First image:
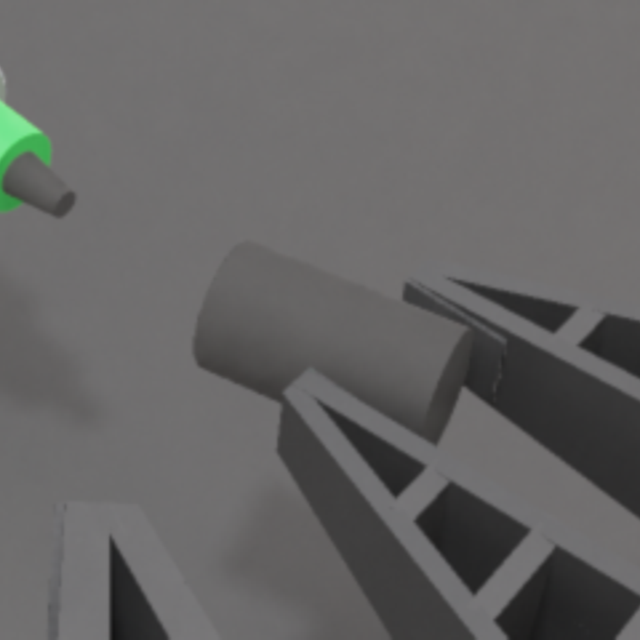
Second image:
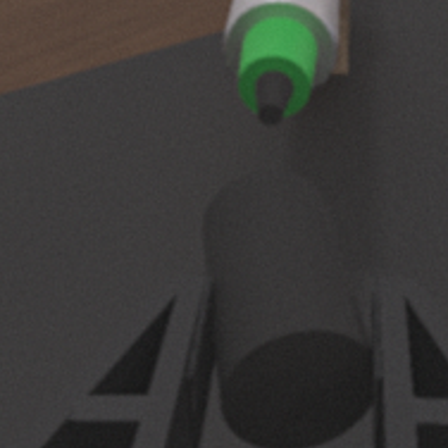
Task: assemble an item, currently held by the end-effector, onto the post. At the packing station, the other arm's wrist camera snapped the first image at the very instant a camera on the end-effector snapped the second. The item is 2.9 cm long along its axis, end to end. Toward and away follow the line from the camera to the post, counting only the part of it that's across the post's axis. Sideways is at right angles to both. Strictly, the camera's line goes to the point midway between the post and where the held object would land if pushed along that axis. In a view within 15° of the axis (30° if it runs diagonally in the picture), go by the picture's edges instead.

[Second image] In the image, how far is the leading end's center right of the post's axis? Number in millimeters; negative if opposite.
+2

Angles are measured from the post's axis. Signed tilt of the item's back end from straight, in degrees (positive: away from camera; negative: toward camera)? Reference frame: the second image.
-4°

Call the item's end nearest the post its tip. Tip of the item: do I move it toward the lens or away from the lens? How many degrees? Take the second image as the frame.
Toward the lens, 4°

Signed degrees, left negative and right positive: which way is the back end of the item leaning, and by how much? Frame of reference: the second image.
+12°

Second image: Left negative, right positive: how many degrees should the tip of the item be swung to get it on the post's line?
12°

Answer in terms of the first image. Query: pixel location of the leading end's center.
(224, 303)

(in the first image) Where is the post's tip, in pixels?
(65, 204)

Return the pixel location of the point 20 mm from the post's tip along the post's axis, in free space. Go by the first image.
(179, 283)

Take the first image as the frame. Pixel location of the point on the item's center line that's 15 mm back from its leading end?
(335, 349)

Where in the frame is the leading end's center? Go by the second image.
(265, 221)

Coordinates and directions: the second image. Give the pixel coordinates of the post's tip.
(270, 115)

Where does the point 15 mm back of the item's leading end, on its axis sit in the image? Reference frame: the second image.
(281, 299)

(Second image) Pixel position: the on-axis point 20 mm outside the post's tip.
(258, 192)

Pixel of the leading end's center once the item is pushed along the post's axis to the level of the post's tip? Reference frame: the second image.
(279, 115)

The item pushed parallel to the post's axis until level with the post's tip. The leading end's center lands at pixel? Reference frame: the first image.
(73, 198)
